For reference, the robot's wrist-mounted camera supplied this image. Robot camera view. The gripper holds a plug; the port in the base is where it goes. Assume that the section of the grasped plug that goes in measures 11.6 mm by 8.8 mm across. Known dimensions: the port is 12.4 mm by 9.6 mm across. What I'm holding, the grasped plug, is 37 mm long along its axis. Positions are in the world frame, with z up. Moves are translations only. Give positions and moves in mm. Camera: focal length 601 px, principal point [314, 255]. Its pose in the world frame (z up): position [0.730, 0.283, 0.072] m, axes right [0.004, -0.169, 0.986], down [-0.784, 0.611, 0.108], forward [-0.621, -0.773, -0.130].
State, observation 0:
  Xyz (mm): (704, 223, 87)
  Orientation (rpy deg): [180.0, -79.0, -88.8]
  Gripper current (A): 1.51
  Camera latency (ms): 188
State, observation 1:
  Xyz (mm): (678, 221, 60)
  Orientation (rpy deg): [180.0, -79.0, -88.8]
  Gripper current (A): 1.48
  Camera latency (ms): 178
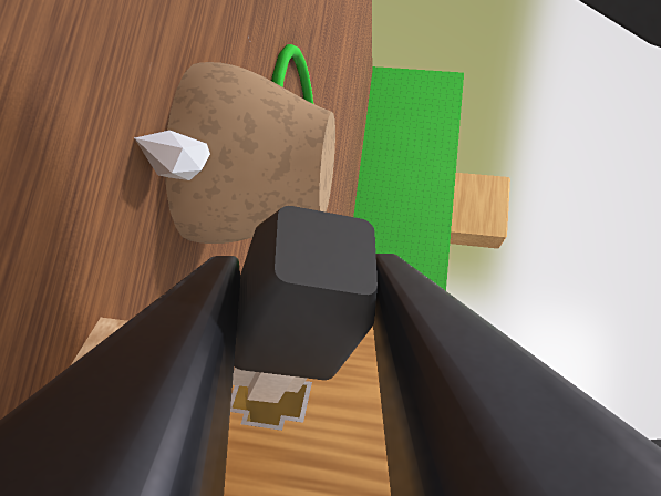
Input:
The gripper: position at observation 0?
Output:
(704, 223, 87)
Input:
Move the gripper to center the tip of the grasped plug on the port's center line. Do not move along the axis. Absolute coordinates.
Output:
(678, 218, 60)
